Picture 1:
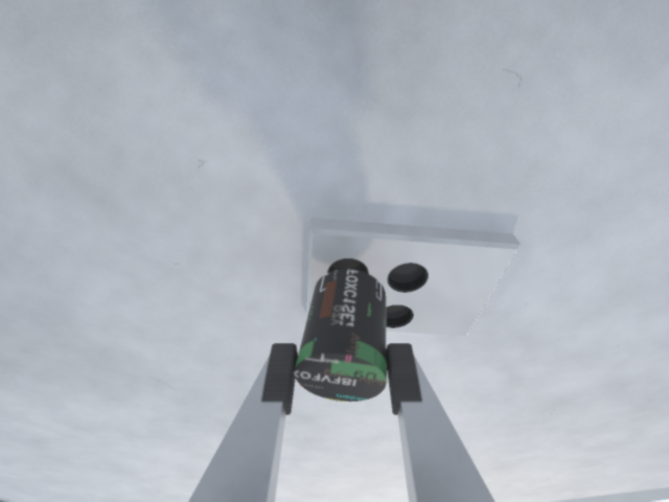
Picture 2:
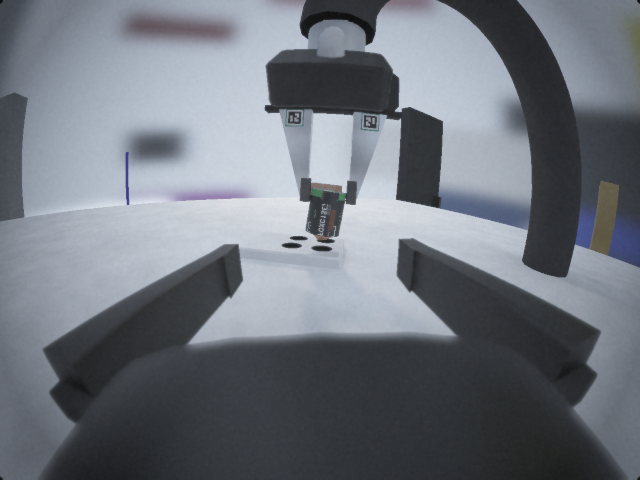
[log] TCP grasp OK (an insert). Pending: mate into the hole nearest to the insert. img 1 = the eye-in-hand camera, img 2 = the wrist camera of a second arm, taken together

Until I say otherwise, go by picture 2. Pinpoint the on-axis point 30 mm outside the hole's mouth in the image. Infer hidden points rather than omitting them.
x=323, y=219

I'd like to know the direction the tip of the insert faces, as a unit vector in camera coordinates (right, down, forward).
[-0.16, 0.95, 0.26]

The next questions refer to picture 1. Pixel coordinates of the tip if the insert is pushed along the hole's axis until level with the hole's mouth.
x=350, y=270

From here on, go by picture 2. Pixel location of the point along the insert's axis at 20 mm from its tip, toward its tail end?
x=324, y=219

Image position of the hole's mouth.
x=321, y=248

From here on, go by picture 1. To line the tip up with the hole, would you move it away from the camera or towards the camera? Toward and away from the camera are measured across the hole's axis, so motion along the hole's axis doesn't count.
Away

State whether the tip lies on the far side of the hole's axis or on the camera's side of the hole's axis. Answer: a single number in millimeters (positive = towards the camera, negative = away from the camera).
2.4

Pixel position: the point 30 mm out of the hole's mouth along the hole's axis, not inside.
x=349, y=320

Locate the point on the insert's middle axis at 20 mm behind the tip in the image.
x=347, y=317

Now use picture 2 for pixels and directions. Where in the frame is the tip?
x=321, y=238

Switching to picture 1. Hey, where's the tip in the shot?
x=350, y=285

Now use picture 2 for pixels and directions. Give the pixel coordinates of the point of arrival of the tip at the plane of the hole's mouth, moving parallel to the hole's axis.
x=320, y=249

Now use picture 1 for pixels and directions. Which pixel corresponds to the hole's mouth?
x=347, y=274

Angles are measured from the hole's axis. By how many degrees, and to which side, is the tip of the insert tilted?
6° to the right
